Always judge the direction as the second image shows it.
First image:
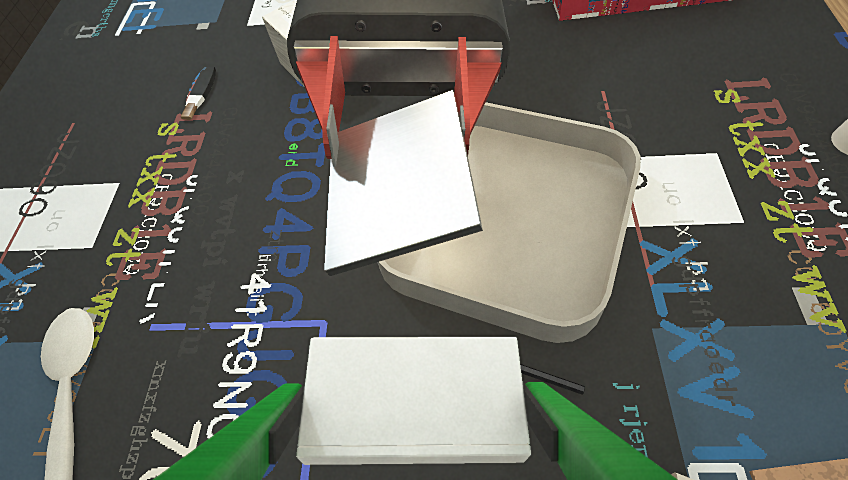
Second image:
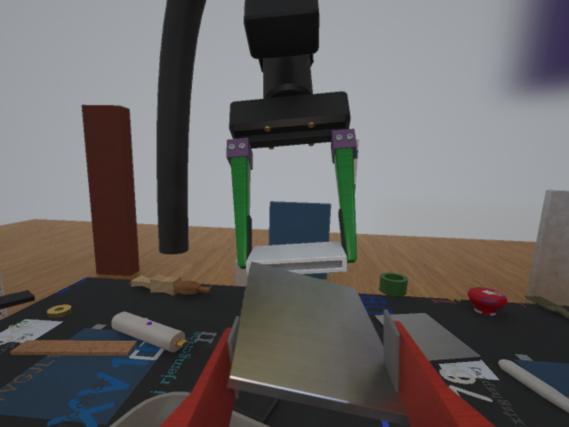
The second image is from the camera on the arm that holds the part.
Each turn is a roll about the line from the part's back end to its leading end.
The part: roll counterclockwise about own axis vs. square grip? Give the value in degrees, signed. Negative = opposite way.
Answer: -21
